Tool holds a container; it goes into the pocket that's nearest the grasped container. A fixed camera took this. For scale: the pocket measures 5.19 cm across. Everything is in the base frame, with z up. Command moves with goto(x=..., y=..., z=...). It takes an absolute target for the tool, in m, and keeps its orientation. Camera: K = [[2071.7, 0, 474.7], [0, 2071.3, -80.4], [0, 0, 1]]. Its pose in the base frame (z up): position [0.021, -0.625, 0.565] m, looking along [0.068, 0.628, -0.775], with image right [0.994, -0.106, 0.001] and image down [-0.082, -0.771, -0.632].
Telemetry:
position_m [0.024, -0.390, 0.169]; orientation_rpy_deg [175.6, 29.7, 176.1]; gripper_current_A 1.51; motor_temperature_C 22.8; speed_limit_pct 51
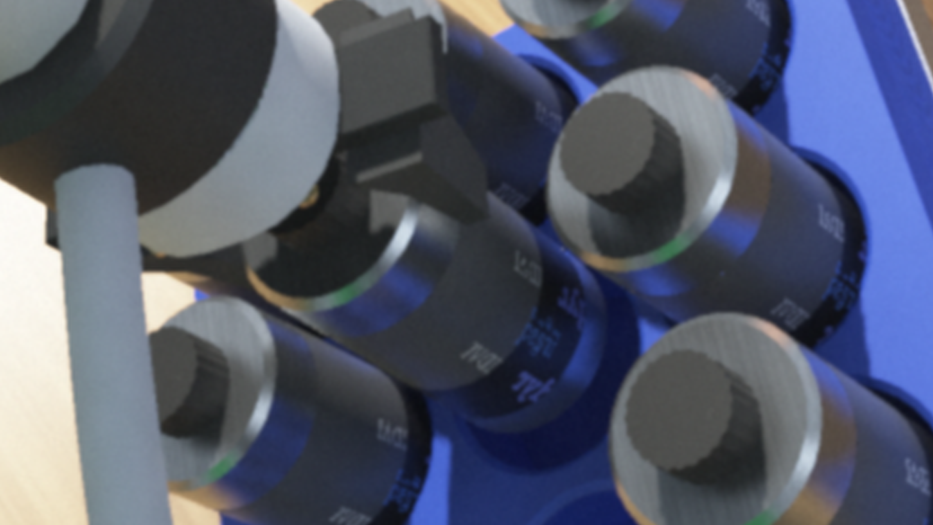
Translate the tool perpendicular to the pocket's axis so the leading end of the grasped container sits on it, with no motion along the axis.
goto(x=0.026, y=-0.395, z=0.170)
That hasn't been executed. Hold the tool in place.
goto(x=0.024, y=-0.390, z=0.169)
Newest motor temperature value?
22.8 C
